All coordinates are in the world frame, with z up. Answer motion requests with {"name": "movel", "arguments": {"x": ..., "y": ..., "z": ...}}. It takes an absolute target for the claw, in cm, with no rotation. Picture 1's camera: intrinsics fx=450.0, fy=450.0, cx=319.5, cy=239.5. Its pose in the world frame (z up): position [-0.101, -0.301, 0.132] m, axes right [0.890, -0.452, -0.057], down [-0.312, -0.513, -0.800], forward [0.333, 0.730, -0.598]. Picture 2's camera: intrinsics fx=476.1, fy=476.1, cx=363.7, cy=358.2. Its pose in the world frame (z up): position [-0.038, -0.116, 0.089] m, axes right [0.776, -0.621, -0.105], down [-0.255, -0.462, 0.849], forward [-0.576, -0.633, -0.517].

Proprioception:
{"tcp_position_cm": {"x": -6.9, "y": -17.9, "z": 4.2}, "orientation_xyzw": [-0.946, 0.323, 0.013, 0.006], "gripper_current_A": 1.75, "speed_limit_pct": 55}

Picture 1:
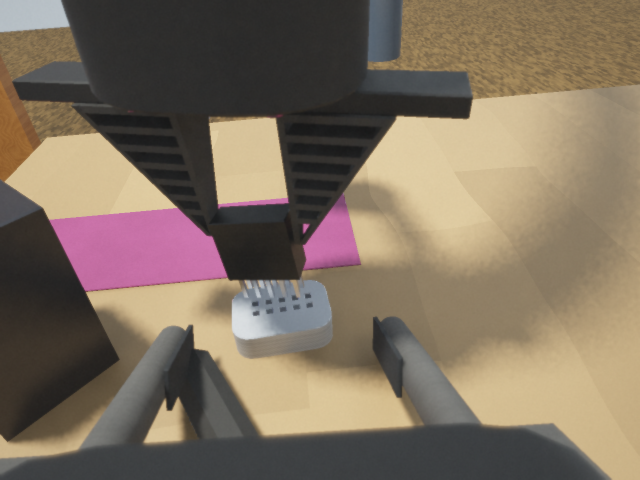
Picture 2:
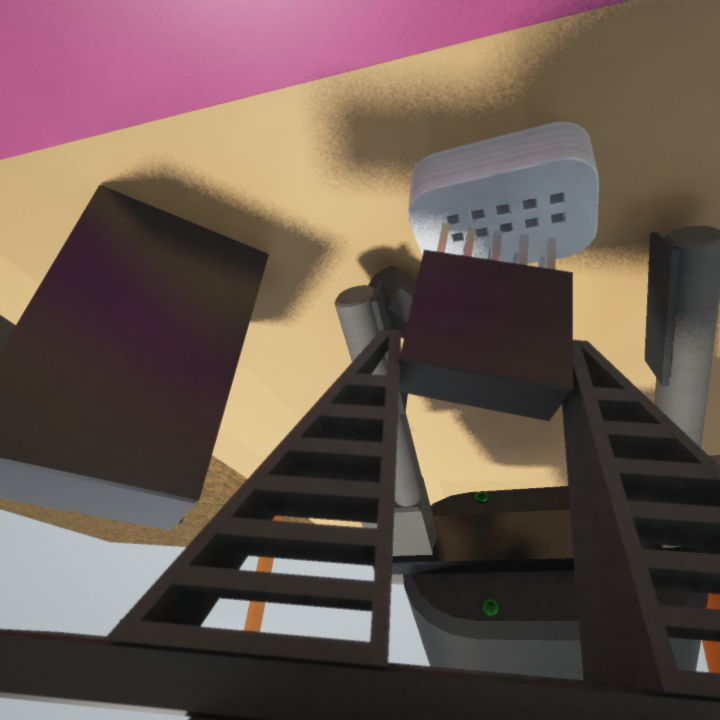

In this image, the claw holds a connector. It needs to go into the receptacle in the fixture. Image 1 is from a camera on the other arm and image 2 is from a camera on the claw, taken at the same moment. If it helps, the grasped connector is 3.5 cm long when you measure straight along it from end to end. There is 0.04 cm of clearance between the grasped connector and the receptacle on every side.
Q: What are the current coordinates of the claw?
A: {"x": -6.9, "y": -17.9, "z": 4.2}

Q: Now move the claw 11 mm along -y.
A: {"name": "movel", "arguments": {"x": -6.9, "y": -19.0, "z": 4.2}}
